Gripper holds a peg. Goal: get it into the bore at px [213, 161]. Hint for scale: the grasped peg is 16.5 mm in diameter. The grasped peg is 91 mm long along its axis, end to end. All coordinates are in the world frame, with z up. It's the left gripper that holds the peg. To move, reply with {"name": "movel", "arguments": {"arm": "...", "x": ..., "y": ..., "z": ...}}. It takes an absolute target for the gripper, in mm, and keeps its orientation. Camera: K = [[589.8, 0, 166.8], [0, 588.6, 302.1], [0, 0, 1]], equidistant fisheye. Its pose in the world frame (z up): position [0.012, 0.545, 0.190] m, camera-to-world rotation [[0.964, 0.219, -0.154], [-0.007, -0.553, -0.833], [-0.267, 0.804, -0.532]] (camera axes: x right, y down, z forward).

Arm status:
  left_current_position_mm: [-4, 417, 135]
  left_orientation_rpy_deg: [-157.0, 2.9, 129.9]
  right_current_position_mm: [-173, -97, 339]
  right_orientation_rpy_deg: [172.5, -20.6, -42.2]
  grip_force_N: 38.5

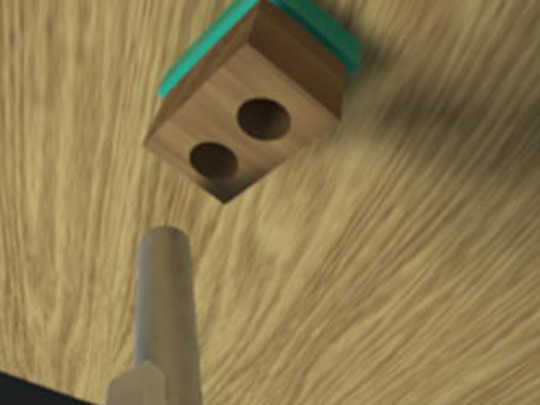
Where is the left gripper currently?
[-4, 417, 135]
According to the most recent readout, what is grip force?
38.5 N
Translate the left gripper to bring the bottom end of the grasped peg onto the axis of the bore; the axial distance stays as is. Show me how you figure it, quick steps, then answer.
Now at [-4, 417, 135]
Move by [9, 14, 0]
x: -4 + 9 = 5
y: 417 + 14 = 431
z: 135 + 0 = 135
Answer: {"name": "movel", "arguments": {"arm": "left", "x": 5, "y": 431, "z": 135}}
